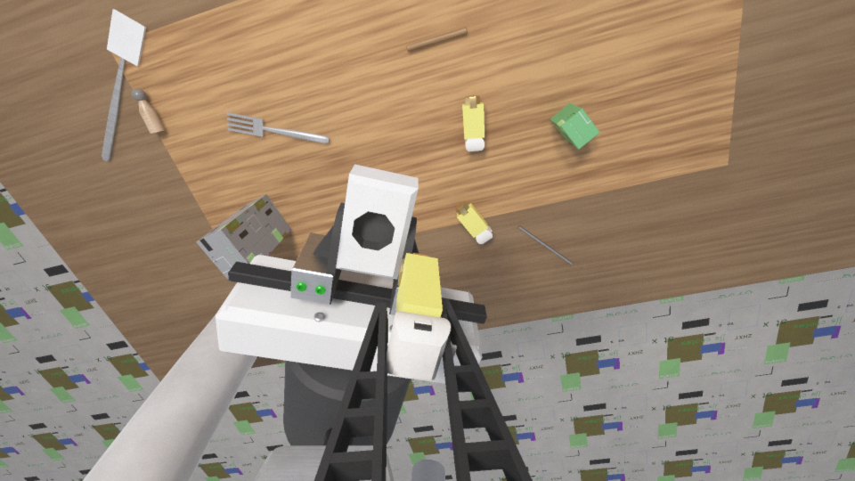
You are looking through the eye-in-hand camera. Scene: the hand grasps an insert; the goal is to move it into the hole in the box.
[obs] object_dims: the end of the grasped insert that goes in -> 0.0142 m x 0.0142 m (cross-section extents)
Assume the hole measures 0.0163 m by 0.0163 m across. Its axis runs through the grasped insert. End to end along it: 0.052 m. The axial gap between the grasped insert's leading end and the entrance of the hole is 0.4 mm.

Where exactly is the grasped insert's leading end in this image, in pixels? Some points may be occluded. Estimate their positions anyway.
[417, 267]
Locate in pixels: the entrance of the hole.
[373, 231]
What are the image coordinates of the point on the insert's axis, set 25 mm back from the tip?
[416, 304]
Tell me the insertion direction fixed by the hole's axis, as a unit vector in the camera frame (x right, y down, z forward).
[-0.03, -0.45, 0.89]
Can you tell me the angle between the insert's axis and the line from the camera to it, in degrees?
31
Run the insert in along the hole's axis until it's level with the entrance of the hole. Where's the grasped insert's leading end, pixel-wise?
[416, 267]
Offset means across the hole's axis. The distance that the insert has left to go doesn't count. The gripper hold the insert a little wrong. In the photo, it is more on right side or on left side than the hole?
Right side
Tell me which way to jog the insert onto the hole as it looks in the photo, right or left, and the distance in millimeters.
Left, 19.1 millimeters
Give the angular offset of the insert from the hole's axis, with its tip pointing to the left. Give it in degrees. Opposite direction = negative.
0
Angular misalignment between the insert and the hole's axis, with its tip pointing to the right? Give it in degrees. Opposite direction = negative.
0
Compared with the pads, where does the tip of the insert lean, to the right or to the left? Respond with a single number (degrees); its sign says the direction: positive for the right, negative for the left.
+3
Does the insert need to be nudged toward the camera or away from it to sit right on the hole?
Toward it
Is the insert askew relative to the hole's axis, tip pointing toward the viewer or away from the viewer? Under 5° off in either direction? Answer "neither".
neither
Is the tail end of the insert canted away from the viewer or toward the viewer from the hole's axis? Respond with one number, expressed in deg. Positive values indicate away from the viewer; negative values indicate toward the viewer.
0
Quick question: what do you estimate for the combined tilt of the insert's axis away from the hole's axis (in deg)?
1
